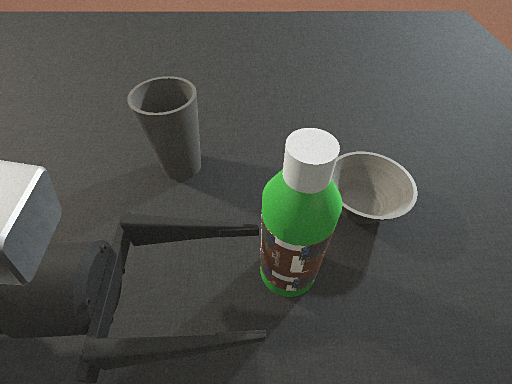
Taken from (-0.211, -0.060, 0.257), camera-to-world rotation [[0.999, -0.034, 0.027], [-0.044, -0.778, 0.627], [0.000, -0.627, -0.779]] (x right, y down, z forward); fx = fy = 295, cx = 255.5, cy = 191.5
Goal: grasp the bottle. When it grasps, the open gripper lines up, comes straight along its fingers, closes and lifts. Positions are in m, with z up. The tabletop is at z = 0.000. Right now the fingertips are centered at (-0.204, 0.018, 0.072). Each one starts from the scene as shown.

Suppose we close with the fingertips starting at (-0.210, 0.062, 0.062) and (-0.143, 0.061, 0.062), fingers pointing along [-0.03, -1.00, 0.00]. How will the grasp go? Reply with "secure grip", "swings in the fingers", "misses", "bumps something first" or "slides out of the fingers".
secure grip

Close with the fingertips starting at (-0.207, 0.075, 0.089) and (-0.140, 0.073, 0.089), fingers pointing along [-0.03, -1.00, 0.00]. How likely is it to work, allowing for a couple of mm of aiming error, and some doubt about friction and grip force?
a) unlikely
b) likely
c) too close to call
a

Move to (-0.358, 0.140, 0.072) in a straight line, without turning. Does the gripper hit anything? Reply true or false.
false

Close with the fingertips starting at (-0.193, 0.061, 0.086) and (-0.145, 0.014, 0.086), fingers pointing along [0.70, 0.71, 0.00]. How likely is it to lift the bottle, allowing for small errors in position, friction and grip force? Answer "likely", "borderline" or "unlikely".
unlikely

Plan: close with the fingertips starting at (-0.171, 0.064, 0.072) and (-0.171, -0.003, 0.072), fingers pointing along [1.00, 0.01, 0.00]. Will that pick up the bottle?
No

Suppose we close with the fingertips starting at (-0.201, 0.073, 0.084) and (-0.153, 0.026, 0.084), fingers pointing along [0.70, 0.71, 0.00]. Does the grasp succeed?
Yes.

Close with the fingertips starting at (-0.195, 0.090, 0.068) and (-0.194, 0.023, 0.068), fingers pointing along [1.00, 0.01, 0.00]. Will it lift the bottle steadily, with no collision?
No

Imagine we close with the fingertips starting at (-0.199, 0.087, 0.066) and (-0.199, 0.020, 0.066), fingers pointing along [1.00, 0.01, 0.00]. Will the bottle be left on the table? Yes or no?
Yes

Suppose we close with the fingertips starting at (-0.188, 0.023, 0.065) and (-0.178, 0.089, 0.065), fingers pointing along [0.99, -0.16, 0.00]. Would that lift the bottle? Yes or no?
Yes

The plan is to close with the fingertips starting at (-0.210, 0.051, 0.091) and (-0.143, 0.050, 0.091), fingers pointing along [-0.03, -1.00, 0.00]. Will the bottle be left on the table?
No.

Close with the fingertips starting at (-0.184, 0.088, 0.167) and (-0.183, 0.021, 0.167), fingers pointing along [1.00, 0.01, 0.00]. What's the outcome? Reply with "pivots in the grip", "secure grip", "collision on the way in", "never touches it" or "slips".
never touches it

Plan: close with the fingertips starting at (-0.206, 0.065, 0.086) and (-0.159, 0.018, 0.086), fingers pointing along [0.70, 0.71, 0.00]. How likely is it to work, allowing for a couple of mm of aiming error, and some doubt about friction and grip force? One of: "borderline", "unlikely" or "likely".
borderline

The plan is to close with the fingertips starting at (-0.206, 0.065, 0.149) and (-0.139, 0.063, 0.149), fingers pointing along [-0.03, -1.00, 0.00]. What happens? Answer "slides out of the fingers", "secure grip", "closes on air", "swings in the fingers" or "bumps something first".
slides out of the fingers
